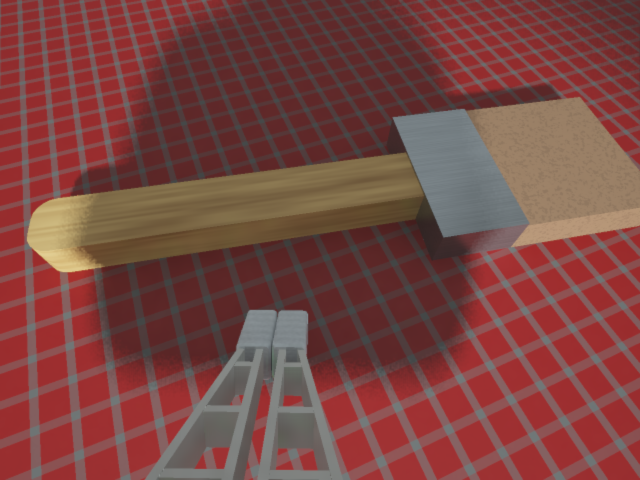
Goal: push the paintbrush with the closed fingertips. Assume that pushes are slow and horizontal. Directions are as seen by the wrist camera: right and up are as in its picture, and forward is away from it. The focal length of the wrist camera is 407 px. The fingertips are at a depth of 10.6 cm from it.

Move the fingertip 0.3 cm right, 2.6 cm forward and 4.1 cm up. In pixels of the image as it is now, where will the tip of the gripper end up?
(295, 181)

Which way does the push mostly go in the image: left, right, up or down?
up

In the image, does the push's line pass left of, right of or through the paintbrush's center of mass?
Left of it

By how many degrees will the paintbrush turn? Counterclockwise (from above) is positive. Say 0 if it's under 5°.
-14

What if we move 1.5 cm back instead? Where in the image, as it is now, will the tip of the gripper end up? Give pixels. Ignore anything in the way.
(271, 339)

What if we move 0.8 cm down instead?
(278, 354)

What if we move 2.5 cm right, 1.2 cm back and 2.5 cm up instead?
(383, 230)

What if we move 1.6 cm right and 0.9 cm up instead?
(339, 291)

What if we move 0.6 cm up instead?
(278, 304)
